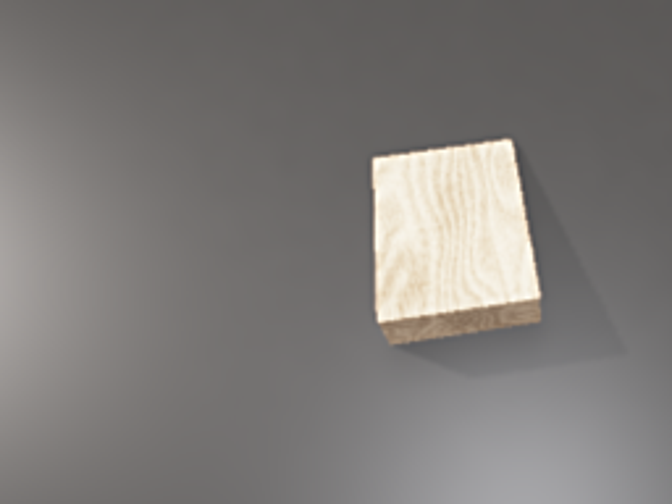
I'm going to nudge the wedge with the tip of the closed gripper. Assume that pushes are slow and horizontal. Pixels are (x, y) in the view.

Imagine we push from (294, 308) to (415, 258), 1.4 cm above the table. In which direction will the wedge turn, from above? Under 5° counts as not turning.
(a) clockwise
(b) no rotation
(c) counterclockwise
b
